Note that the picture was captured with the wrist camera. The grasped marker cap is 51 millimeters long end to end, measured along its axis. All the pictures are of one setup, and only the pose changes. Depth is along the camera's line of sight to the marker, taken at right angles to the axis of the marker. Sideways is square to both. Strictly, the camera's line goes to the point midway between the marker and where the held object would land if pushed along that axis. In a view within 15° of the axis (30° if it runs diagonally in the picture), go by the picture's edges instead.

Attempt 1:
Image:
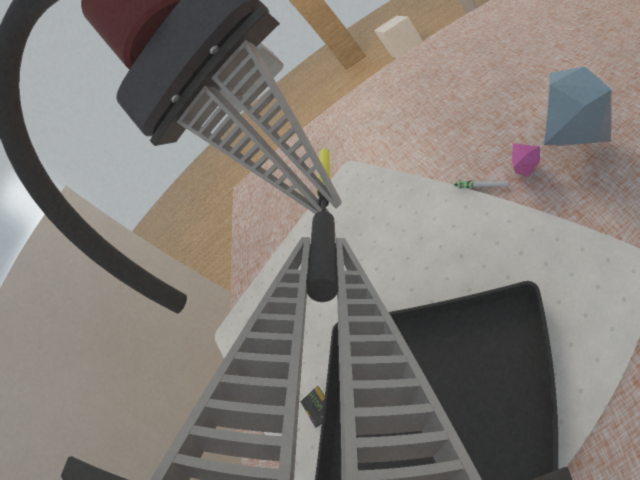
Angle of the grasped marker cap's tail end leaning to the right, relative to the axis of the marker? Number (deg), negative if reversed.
0
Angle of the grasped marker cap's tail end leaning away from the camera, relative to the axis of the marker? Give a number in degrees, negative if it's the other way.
0
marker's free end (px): (323, 210)
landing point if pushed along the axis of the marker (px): (323, 210)
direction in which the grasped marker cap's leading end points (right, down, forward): [0.02, -0.52, 0.86]

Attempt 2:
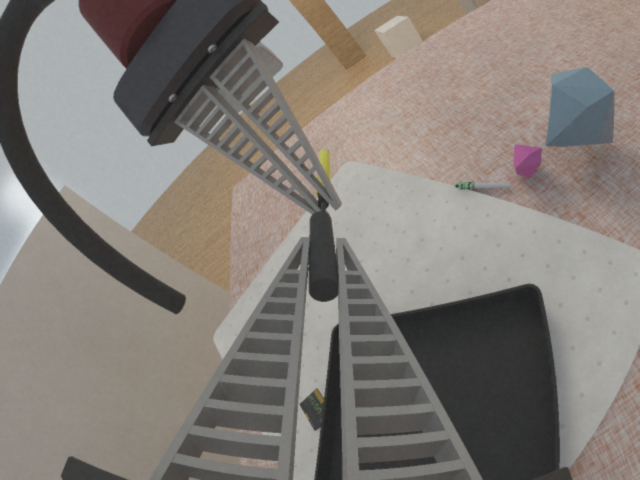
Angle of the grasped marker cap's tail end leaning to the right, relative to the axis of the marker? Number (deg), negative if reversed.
2
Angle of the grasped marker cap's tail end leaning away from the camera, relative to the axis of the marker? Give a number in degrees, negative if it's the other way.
0
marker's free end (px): (323, 212)
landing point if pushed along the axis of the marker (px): (320, 213)
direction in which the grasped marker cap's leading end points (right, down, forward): [-0.02, -0.51, 0.86]

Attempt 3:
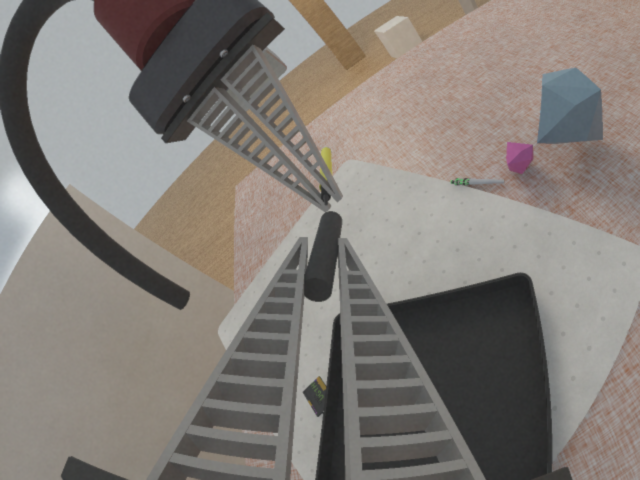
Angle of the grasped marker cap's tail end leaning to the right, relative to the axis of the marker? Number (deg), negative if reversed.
-6
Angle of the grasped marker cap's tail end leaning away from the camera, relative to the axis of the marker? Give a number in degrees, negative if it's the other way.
0
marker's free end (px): (326, 203)
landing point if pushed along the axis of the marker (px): (330, 201)
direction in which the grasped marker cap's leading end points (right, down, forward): [0.13, -0.51, 0.85]

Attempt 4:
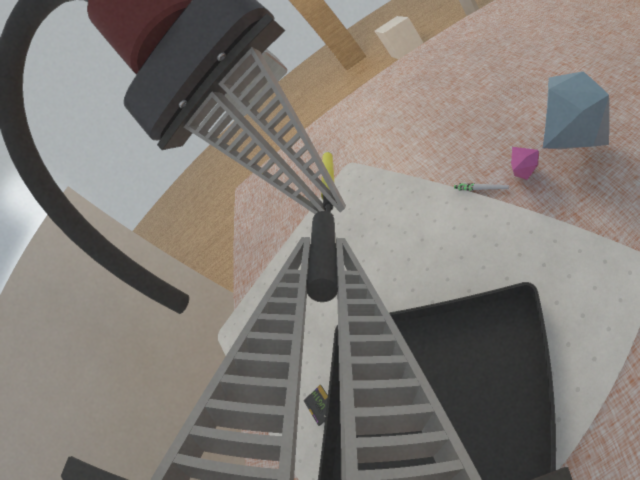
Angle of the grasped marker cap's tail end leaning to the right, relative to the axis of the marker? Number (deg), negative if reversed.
0
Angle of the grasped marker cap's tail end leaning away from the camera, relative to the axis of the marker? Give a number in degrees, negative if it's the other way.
0
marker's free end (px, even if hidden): (328, 214)
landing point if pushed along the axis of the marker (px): (323, 207)
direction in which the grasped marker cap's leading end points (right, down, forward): [0.02, -0.52, 0.86]

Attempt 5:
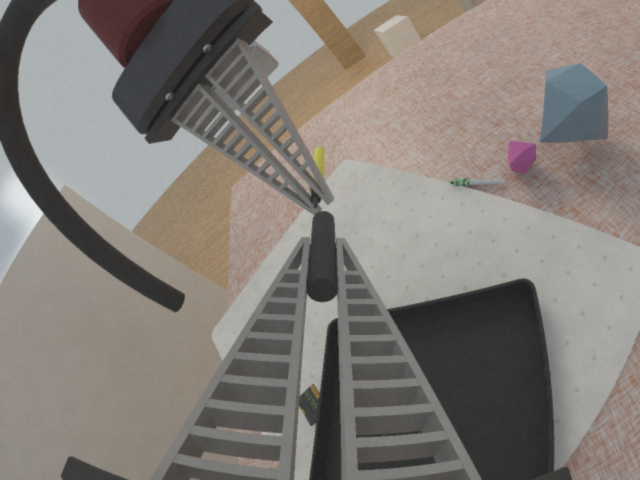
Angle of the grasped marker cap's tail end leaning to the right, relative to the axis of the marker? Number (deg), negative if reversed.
0
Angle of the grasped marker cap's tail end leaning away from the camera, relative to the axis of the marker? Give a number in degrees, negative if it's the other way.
0
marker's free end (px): (315, 207)
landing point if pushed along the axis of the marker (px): (323, 209)
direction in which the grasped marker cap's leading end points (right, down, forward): [0.02, -0.52, 0.86]

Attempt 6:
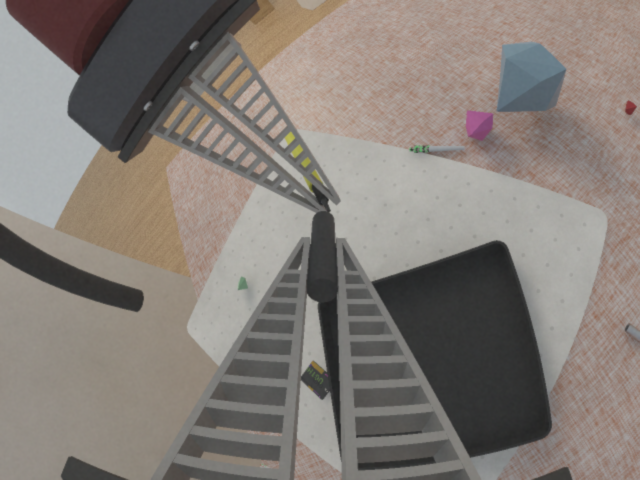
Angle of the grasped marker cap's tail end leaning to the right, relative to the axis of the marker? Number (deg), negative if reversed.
-11
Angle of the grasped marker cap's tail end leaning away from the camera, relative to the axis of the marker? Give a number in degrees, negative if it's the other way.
-15
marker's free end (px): (329, 210)
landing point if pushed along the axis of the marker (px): (318, 209)
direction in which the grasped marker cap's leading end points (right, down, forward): [0.02, -0.52, 0.86]

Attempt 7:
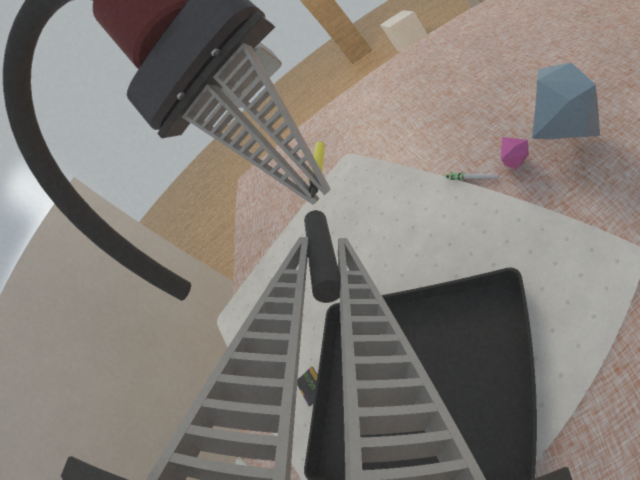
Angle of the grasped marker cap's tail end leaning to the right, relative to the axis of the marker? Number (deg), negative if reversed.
8
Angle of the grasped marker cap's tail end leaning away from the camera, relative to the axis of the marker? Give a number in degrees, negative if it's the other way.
-1
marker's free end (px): (312, 196)
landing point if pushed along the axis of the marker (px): (318, 194)
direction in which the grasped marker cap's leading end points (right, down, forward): [-0.10, -0.53, 0.84]

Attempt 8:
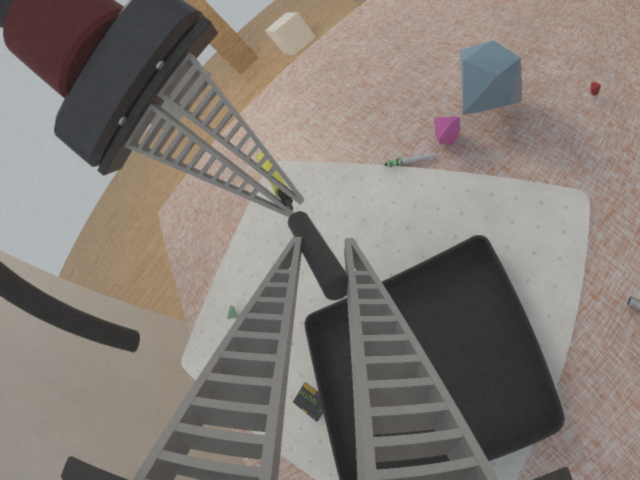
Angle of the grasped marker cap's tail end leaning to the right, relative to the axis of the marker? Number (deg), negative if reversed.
0
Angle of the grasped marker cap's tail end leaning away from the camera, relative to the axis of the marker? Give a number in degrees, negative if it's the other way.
2
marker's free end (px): (291, 208)
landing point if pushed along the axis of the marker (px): (289, 206)
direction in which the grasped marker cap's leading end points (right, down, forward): [-0.32, -0.50, 0.80]
